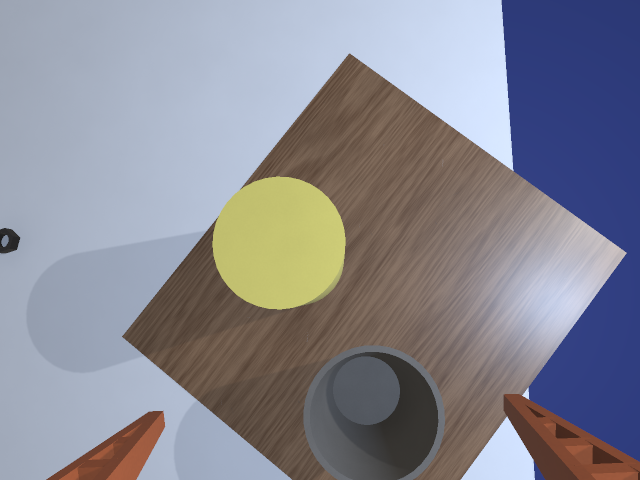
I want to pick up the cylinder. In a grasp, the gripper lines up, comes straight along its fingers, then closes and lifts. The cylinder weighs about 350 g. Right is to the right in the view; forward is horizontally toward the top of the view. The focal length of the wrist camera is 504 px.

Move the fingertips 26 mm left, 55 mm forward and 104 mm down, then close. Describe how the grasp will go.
It's held firmly, and lifts cleanly.

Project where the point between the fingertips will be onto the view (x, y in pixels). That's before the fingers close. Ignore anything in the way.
(285, 259)

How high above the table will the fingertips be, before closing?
94 mm
